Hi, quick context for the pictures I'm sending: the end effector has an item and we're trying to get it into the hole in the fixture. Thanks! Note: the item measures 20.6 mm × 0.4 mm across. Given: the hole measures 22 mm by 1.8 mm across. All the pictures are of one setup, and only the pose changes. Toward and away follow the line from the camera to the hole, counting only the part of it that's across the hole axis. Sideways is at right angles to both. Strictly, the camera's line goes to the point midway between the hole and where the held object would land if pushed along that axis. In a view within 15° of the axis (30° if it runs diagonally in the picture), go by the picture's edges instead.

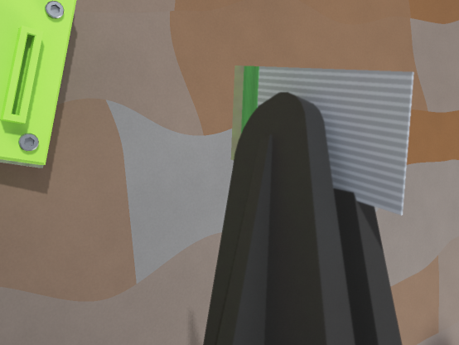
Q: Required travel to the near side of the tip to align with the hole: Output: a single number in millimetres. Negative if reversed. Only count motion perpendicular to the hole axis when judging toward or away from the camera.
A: 24.6
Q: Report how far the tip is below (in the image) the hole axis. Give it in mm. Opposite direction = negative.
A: 23.2
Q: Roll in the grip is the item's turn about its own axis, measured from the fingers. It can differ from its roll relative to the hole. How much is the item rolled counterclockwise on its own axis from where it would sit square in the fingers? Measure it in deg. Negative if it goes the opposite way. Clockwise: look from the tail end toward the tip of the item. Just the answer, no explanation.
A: 19
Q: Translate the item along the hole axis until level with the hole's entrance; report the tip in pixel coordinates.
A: [137, 126]

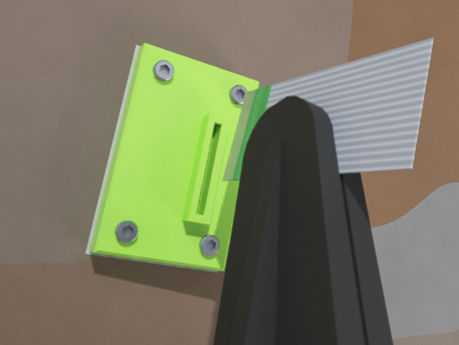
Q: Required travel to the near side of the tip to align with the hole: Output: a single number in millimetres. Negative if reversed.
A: 2.5
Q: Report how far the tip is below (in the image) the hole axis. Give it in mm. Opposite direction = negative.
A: -5.9
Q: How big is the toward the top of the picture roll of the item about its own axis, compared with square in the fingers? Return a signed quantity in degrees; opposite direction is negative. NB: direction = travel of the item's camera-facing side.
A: 2
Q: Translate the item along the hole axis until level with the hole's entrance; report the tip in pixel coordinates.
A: [213, 141]

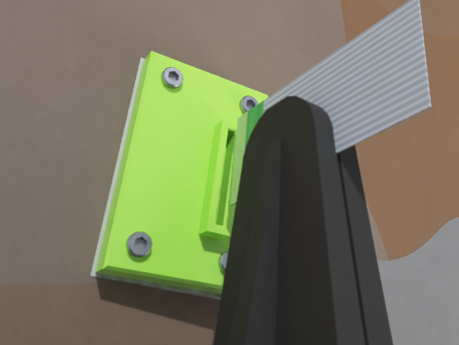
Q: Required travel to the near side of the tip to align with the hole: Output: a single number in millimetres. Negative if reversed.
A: 1.6
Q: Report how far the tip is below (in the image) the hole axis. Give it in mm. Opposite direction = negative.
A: -1.9
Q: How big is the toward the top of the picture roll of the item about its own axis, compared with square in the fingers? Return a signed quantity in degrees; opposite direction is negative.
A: 1
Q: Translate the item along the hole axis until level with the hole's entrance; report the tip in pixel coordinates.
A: [227, 165]

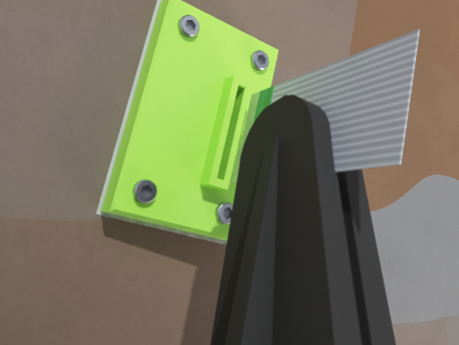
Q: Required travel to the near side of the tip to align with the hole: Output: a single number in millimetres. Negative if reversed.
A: 0.2
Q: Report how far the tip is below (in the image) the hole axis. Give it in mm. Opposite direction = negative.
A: 1.8
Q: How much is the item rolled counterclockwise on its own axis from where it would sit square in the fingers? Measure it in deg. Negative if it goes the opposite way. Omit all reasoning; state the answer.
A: 0
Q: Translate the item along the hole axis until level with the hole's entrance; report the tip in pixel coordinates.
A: [234, 139]

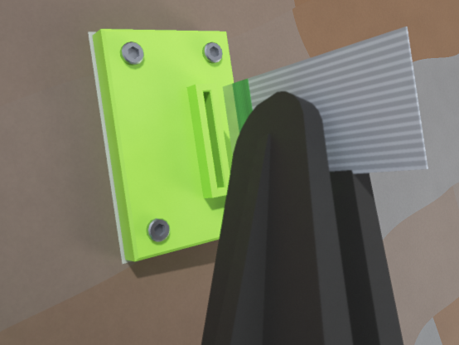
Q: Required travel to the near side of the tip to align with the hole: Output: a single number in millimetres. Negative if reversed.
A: 0.3
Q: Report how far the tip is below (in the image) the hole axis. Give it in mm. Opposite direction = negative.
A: -0.6
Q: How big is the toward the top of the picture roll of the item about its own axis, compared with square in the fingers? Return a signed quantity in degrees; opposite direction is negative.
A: -24
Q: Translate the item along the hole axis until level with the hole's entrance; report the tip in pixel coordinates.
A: [215, 136]

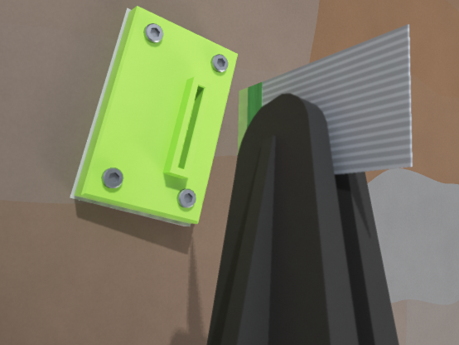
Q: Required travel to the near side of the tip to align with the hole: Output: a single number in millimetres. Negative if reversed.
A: -1.9
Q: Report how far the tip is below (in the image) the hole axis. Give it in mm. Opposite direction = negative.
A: 4.6
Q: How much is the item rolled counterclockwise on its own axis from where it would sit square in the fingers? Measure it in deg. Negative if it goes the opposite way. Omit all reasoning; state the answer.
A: 12
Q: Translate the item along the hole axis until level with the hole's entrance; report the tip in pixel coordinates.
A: [189, 145]

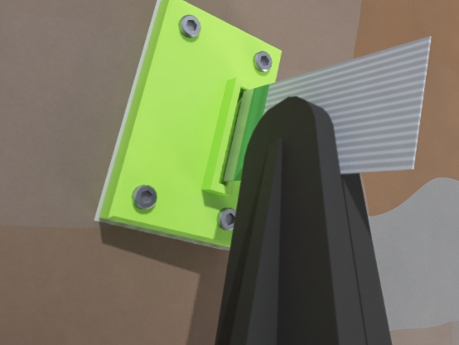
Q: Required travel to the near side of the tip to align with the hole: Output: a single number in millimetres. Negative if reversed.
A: 0.0
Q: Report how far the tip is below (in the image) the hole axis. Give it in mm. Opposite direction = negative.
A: 0.0
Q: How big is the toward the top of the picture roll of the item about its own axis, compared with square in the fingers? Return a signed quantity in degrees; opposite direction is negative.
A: 0
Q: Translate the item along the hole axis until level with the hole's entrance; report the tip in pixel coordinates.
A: [234, 135]

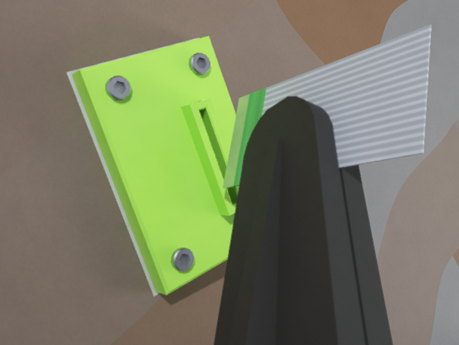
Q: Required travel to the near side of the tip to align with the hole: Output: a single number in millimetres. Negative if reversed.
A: 1.6
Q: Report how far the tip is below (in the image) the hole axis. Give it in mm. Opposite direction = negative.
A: -2.8
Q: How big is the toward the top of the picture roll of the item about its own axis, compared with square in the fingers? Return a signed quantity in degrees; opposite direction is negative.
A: 0
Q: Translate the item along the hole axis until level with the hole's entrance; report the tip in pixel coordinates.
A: [224, 143]
